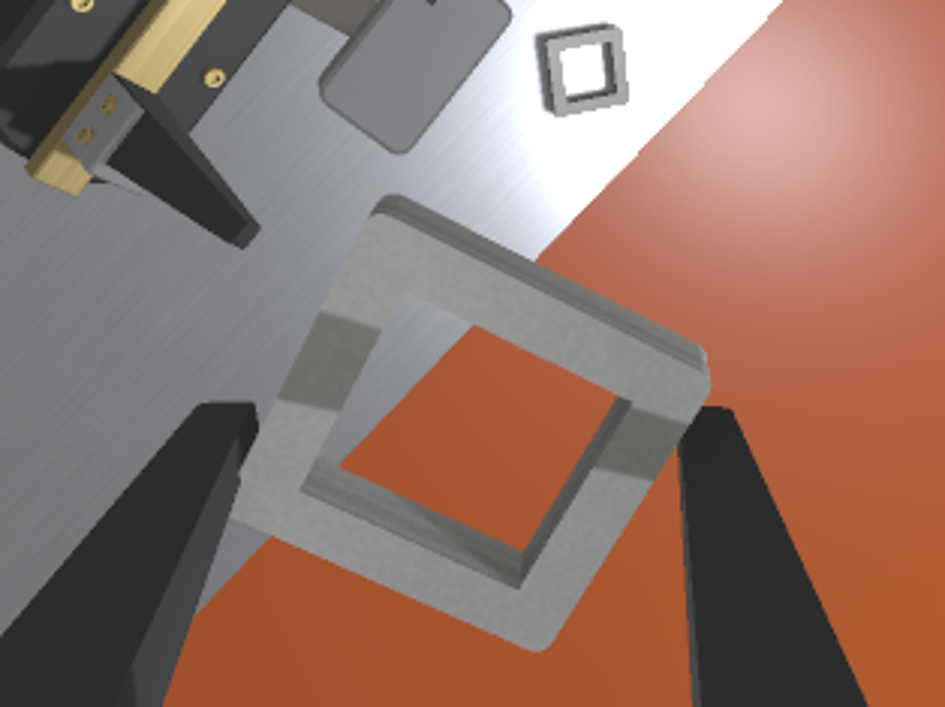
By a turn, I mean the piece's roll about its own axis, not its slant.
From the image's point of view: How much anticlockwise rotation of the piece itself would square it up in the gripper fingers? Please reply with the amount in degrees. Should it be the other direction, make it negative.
+28
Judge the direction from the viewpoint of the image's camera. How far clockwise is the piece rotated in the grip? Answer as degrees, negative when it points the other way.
+28
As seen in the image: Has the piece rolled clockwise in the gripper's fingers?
yes
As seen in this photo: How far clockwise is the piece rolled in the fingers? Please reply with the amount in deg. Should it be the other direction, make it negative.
+28
